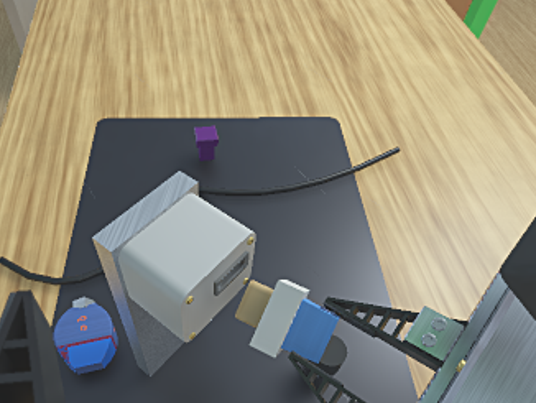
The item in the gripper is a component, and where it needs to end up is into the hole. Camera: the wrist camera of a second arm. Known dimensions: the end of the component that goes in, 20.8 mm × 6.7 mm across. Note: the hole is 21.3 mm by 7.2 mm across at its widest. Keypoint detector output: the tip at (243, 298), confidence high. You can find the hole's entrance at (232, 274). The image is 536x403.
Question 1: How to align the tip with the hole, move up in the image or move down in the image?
up

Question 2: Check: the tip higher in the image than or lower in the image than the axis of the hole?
lower

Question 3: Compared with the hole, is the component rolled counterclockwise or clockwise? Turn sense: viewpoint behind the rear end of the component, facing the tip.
counterclockwise

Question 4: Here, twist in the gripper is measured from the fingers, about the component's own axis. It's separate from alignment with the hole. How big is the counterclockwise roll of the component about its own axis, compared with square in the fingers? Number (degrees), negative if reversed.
14.2

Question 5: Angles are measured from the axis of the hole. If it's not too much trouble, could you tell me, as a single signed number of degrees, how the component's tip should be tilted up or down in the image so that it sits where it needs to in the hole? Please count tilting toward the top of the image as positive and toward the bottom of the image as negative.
+9.8°

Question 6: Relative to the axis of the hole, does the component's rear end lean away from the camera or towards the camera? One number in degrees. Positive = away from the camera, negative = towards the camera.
5.3

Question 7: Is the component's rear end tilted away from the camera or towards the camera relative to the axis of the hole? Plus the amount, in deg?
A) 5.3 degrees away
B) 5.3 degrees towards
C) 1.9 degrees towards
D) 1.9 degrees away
A
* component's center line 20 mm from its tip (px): (280, 316)
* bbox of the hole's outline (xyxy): [219, 259, 246, 289]
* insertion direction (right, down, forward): [-0.76, -0.54, 0.37]
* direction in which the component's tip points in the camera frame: [-0.87, -0.40, 0.28]
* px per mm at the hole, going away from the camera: 0.7
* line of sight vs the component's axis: 79.1 degrees
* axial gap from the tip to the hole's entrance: 1.14 cm
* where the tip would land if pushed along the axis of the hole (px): (225, 286)
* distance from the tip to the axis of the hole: 0.72 cm
